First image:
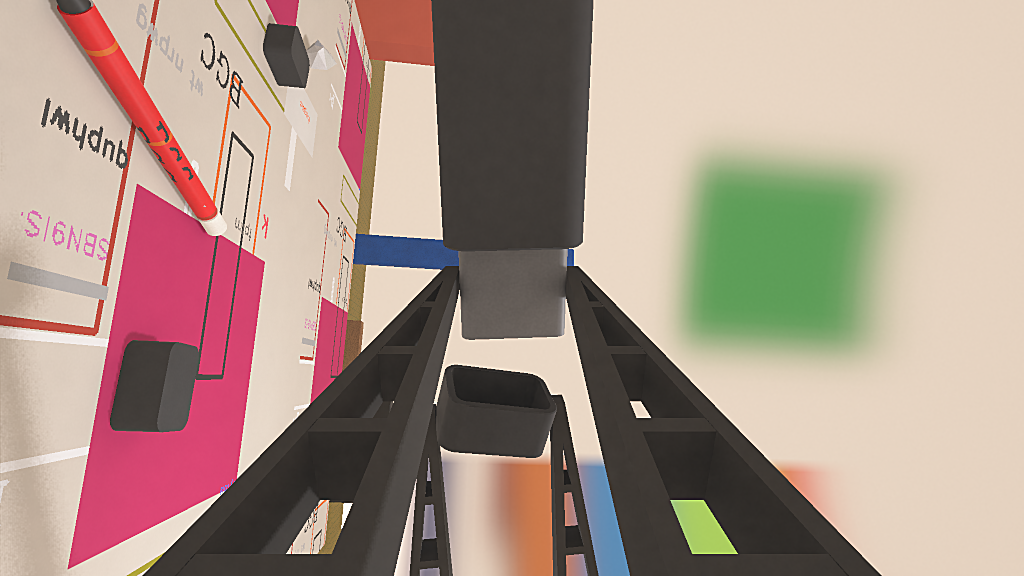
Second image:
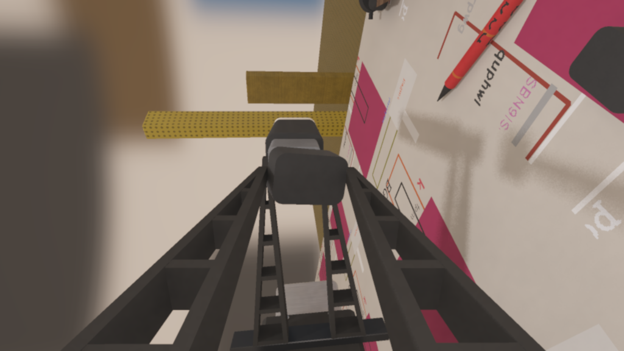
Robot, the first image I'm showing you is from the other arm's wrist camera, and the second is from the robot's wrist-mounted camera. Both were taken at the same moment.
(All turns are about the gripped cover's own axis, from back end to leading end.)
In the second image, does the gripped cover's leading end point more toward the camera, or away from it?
away

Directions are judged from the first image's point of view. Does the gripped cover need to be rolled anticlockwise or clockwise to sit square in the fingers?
clockwise
